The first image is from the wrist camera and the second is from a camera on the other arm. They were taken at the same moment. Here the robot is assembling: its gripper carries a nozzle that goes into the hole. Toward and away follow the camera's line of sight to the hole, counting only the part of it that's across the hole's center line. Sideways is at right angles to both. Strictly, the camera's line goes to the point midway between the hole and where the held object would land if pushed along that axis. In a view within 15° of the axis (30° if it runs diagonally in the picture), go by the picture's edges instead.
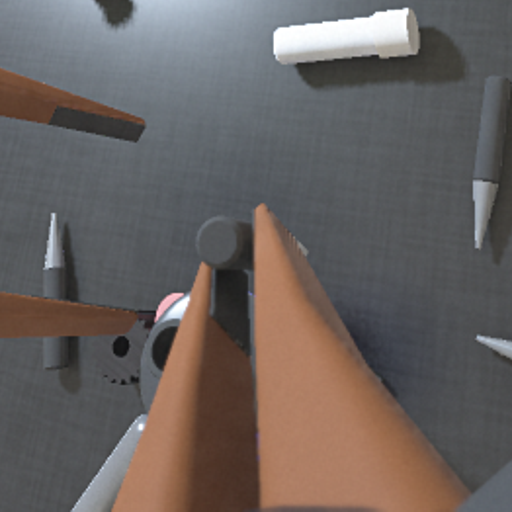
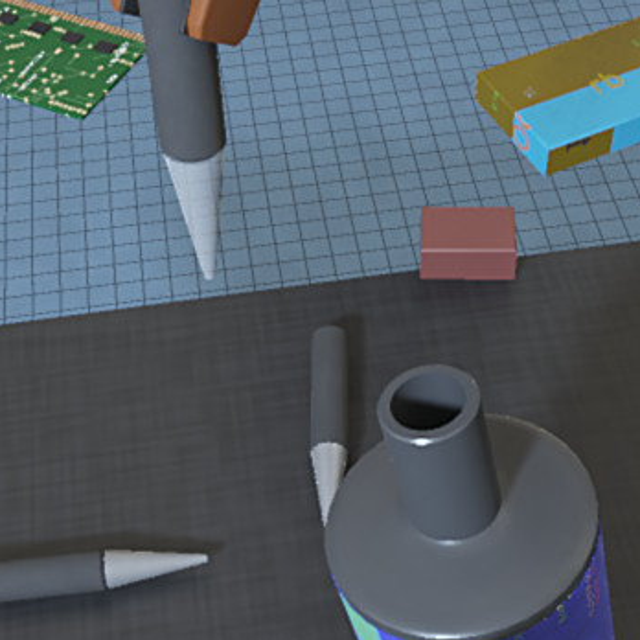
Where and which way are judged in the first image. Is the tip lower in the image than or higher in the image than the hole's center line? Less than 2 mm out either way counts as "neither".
higher
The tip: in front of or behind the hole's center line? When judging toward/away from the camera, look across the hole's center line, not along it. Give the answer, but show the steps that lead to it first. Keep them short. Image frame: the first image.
The first image: tip at x=304, y=252, hole at x=171, y=349
The second image: tip at x=210, y=275, hole at x=427, y=401
Let g be the gap along the axis, d the offset away from the first image's camera, and s the offset downward in the first image
s ≈ -38.4 mm
In the first image it looks -23.9 mm out along the axis: 0.42 g + 0.89 d + 0.15 s = -23.9
In the second image it looks 29.2 mm out along the axis: 0.67 g - 0.7 d - 0.22 s = 29.2
Solving: g = 6.5 mm, d = -23.4 mm
Answer: in front
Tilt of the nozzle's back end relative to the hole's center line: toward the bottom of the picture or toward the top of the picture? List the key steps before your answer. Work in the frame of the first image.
Tip at x=304, y=252
50 mm back along its center line: x=243, y=245
If it were straight, that would be at x=243, y=196
The difference has a component of 41.9 px toward the bottom of the picture
At about 4.73 px/mm, that's 41.9 / 4.73 = 8.9 mm
Its back end leans asin(8.9 / 50) = 10° that way, so its tip points toward the top of the picture
Answer: down
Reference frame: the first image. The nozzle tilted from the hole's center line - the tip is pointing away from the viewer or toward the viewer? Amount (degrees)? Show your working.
If it were straight, the nozzle would be seen about 21° from end-on
It's seen about 15° from end-on
Its back end leans 21 - 15 = 6° toward the viewer, so its tip points away from the viewer
Answer: away, 6 degrees
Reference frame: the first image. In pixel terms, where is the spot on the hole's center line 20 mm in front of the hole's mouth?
x=140, y=336
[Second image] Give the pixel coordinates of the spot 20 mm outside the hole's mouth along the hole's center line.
x=403, y=307
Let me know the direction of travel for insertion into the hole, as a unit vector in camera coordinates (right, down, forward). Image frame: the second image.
[0.21, 0.63, 0.74]
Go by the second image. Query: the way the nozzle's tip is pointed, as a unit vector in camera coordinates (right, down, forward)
[0.02, 0.70, 0.71]
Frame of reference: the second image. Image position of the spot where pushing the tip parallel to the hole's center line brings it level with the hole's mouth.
x=221, y=303
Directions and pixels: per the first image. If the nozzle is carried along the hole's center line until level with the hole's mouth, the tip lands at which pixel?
x=310, y=257
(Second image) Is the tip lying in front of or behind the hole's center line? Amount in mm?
behind, 36.6 mm
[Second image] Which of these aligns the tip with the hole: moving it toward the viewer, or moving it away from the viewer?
toward
